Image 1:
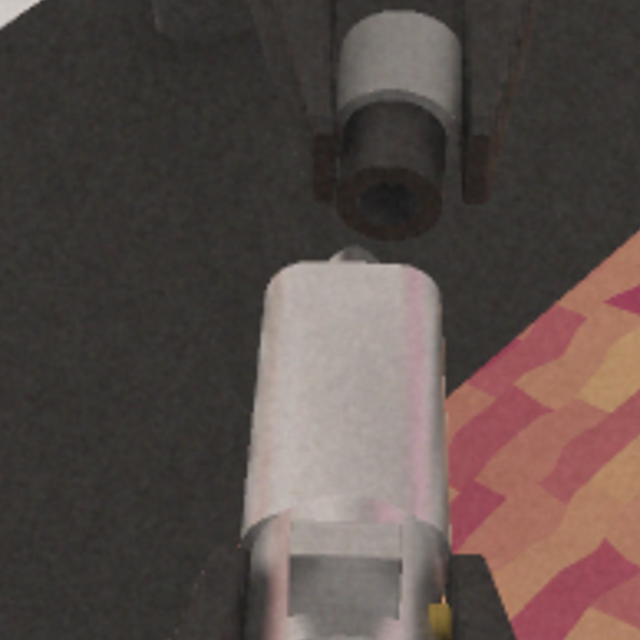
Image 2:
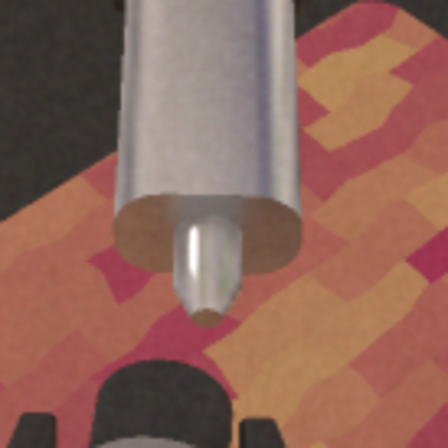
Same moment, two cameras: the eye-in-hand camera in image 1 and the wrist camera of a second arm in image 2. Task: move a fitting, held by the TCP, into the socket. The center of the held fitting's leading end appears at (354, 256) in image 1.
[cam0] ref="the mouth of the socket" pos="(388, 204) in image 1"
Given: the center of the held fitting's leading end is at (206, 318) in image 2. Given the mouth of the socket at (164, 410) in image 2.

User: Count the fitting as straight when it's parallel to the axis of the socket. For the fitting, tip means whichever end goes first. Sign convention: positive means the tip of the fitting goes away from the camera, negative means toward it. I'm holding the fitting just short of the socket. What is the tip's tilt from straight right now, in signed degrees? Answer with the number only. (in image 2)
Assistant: 12
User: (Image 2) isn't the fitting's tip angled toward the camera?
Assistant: no
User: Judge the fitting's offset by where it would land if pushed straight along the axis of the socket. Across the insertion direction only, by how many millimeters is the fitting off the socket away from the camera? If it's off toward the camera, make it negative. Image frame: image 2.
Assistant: -2 mm
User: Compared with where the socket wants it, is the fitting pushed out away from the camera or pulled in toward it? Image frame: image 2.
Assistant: Pulled in
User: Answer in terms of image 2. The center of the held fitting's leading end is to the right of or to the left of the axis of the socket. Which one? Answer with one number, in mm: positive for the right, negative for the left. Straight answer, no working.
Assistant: 3
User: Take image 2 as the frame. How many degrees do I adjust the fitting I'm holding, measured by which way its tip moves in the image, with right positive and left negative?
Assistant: -4°
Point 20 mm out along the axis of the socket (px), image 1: (375, 347)
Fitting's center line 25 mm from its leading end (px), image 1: (349, 414)
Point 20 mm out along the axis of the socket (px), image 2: (181, 259)
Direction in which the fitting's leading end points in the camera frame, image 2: [-0.05, 0.71, -0.70]
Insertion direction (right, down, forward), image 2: [-0.11, 0.54, -0.84]
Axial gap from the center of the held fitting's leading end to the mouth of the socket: 10 mm
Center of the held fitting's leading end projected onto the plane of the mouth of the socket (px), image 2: (199, 395)
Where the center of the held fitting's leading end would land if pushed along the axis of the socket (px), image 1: (361, 189)
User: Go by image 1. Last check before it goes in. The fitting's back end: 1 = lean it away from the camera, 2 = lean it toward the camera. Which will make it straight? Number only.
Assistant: 1
